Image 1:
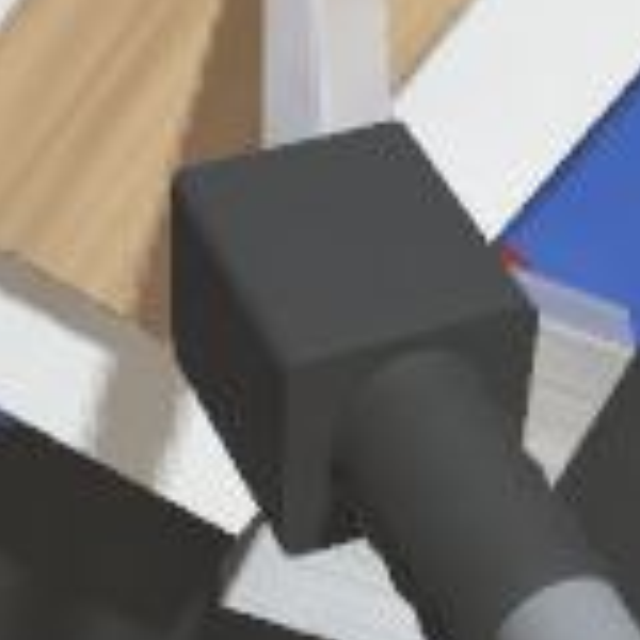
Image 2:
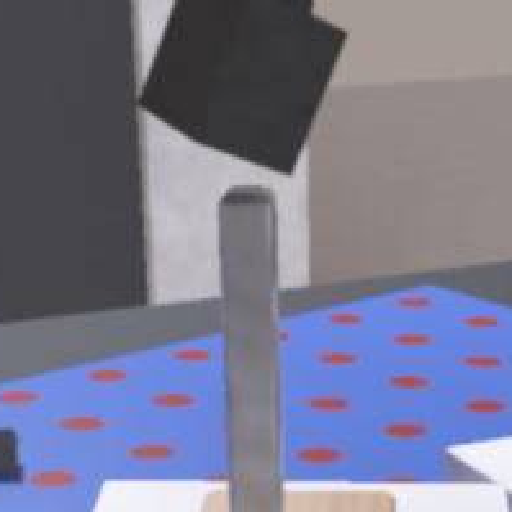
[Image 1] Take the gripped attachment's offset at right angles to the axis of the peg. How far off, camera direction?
2.8 mm too close to the camera.
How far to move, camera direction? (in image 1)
2.8 mm away from the camera.
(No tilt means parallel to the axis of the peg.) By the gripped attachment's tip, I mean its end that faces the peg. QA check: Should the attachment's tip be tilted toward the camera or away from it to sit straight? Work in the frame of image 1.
The tip should be tilted 9° away from the camera.
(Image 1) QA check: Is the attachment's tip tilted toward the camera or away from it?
The tip is tilted 9° toward the camera.
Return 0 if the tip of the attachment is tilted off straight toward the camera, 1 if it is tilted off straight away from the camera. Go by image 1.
0
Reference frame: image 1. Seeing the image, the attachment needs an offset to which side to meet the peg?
The right
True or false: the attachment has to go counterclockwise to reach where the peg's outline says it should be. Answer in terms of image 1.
False.
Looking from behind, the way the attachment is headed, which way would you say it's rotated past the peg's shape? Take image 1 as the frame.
Counterclockwise.
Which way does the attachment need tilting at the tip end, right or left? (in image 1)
Right
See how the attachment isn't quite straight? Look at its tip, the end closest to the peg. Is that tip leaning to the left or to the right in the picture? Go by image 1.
Left
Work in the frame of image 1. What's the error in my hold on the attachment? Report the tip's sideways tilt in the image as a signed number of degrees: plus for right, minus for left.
-22°
